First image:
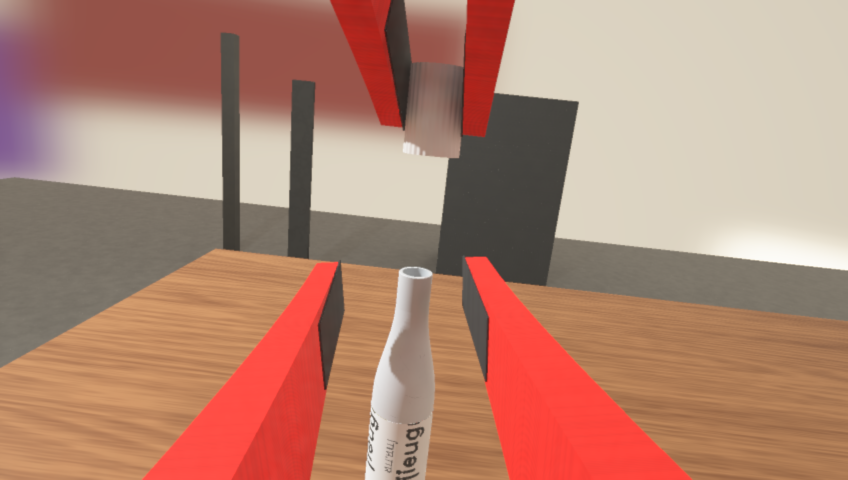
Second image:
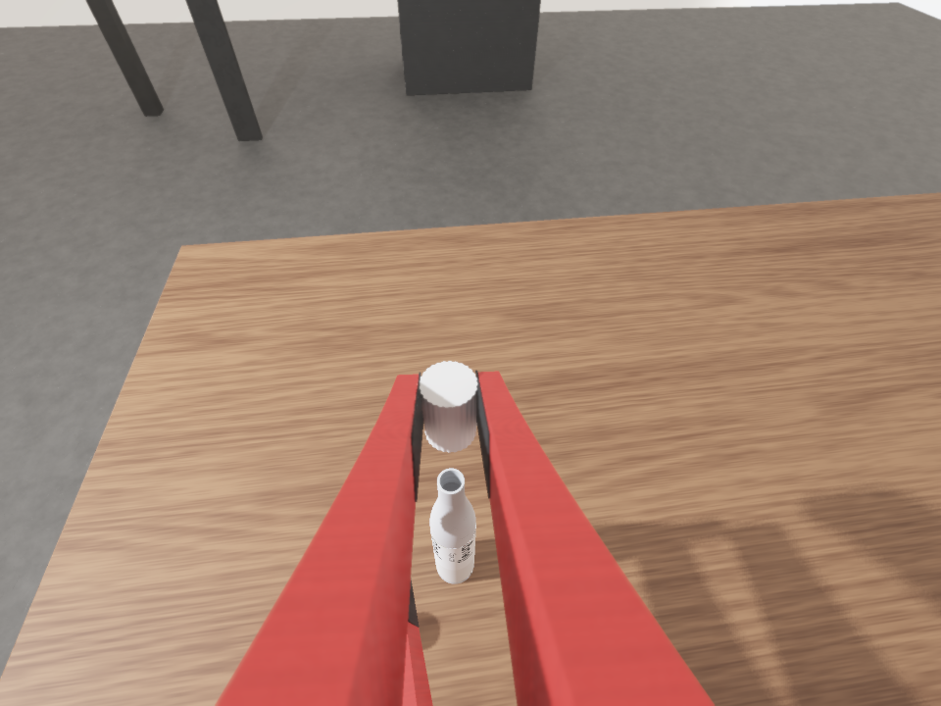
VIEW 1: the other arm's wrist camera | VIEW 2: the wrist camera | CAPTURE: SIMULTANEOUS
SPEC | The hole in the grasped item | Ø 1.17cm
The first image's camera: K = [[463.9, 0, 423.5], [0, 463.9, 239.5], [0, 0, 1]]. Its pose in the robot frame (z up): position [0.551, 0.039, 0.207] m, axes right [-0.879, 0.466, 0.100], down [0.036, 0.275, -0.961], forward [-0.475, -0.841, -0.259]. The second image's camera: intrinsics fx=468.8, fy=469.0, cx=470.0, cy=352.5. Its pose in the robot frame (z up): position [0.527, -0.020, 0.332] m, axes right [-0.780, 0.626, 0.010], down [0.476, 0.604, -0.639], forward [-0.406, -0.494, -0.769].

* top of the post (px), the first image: (416, 272)
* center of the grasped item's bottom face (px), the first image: (431, 154)
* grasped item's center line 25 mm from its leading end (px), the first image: (439, 68)
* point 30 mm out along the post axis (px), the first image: (425, 180)
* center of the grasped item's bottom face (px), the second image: (450, 429)
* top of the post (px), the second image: (450, 480)
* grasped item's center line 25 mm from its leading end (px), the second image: (448, 383)
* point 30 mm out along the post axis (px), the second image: (449, 443)
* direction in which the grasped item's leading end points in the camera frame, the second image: [0.00, 0.66, 0.75]
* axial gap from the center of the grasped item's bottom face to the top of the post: 37.7 mm
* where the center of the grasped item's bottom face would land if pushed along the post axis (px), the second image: (452, 478)
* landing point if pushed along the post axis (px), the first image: (418, 271)

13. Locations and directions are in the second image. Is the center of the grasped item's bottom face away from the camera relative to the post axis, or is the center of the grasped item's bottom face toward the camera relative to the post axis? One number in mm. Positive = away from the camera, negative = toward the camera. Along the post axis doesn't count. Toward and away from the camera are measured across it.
0.7

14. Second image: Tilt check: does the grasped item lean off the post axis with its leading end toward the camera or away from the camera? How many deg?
toward, 2 deg

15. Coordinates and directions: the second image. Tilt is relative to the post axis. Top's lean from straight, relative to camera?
2° away from the camera.

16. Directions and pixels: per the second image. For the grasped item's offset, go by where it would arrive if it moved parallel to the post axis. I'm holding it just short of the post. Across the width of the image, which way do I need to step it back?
To the left.

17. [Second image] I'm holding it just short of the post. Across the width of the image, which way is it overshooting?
To the right.

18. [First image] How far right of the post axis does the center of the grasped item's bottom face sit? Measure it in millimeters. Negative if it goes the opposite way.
0.9

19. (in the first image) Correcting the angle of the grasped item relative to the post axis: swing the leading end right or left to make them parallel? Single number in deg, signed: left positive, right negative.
0
